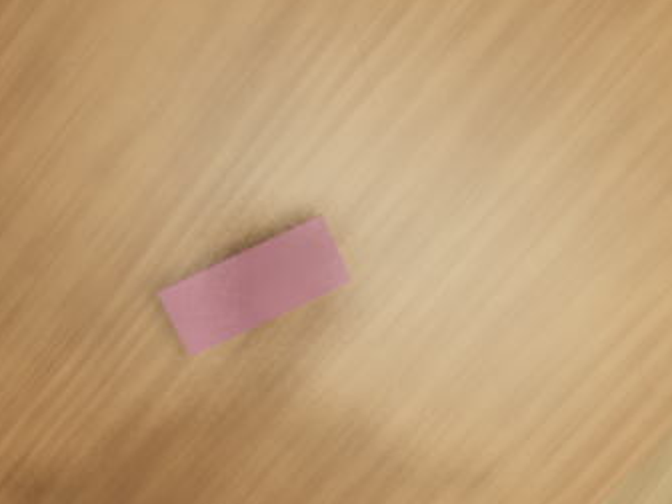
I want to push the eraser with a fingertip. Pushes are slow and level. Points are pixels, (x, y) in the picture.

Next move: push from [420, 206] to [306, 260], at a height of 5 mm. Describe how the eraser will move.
It slides along with almost no turn.
